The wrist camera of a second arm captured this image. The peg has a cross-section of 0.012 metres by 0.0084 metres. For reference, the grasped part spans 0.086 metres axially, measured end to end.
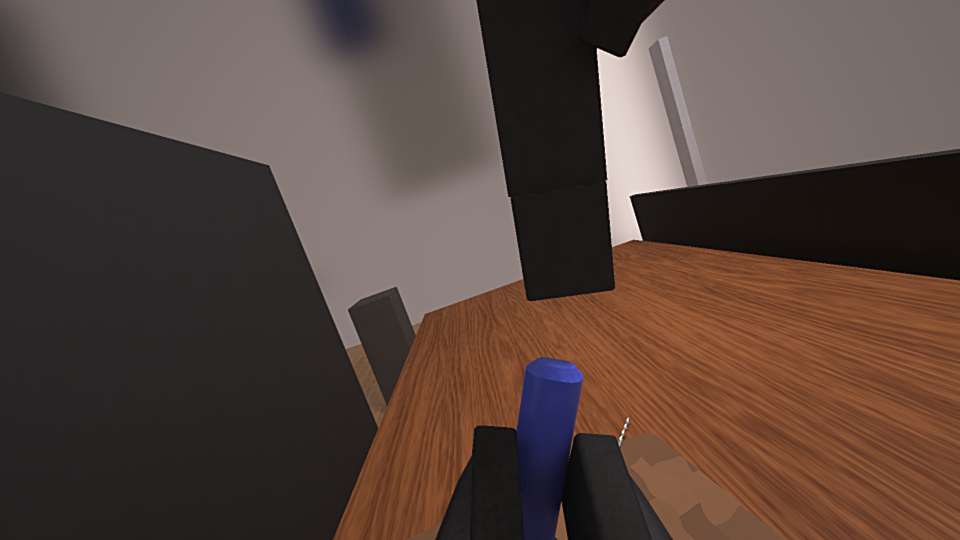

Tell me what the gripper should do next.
Swing the grasped part's rear end 15 degrees to the right and 12 degrees further from the camera, pivoting on its leading end. Twist it 3 degrees clockwise, as seen from its rear end. Move the grasped part 12.2 mm nearer to the camera. Then guide it straight on.
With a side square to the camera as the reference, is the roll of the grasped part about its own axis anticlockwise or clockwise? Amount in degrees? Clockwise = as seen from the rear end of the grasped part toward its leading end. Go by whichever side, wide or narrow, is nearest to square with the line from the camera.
anticlockwise, 4 degrees
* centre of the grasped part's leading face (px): (566, 283)
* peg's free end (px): (555, 362)
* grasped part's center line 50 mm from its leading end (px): (536, 41)
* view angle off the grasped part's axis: 67 degrees
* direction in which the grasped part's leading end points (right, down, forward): [0.18, 0.93, 0.33]
